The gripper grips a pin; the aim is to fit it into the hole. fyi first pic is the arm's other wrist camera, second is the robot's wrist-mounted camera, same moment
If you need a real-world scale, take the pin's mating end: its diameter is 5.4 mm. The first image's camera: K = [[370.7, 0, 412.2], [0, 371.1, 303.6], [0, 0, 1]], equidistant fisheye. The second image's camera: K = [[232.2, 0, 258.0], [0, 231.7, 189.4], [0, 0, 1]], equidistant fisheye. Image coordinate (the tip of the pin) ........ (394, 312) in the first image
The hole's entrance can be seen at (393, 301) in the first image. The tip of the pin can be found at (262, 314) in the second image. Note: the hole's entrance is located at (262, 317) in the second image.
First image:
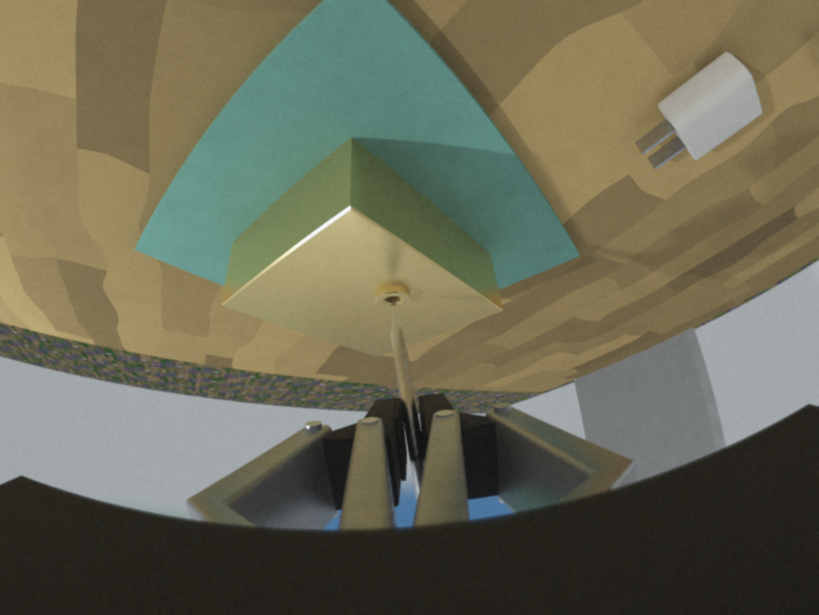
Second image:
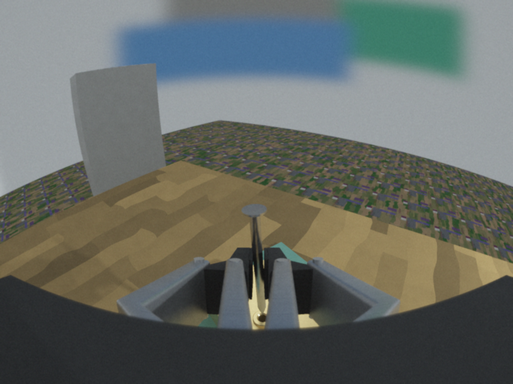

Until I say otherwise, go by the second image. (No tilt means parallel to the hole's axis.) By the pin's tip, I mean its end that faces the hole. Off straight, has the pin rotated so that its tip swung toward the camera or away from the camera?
Toward the camera
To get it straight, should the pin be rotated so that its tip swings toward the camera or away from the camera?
Away from the camera
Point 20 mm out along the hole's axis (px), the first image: (397, 350)
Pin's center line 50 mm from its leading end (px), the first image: (415, 448)
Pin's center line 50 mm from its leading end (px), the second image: (257, 257)
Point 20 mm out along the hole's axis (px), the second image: (263, 301)
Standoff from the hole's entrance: 4.9 mm
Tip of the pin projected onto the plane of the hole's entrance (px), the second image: (262, 317)
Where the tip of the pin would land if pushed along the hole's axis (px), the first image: (393, 301)
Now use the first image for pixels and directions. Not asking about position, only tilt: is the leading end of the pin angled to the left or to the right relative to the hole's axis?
Left
